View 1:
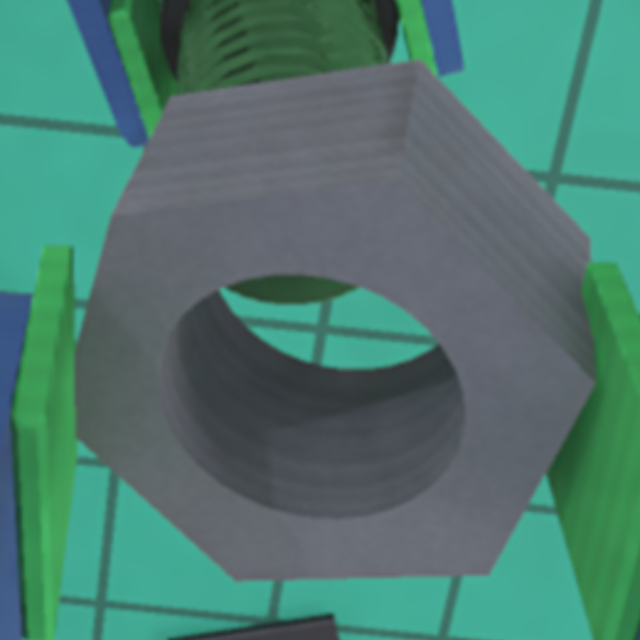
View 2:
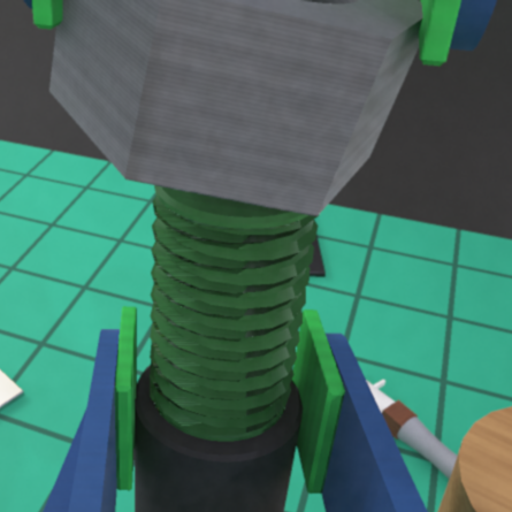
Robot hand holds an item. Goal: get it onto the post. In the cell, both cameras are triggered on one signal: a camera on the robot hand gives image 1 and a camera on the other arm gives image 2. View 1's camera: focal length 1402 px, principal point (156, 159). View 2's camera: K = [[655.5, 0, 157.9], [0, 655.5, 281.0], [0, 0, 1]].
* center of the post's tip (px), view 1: (293, 214)
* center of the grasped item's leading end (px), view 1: (340, 261)
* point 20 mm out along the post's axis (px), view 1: (307, 377)
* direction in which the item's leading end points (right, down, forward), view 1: [0.24, -0.49, 0.84]
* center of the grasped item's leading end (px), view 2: (213, 127)
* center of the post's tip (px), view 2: (237, 180)
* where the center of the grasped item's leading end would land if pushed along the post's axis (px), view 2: (210, 175)
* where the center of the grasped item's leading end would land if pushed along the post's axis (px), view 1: (335, 218)
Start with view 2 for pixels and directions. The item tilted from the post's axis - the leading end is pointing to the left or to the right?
left
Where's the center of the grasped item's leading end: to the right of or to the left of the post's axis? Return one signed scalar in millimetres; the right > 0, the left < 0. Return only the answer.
-3.2
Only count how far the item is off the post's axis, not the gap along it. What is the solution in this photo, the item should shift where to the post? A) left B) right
B
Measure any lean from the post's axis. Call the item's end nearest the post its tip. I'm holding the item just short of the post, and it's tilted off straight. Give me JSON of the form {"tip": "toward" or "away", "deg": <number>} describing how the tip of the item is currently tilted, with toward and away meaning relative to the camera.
{"tip": "away", "deg": 3}
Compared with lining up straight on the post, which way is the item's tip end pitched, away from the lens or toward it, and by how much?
Away from the lens, 3°
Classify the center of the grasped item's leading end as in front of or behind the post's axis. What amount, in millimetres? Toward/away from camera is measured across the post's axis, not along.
behind, 0.9 mm
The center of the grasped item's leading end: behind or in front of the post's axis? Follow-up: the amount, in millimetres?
behind, 0.9 mm
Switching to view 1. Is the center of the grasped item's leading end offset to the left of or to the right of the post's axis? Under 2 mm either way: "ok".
right
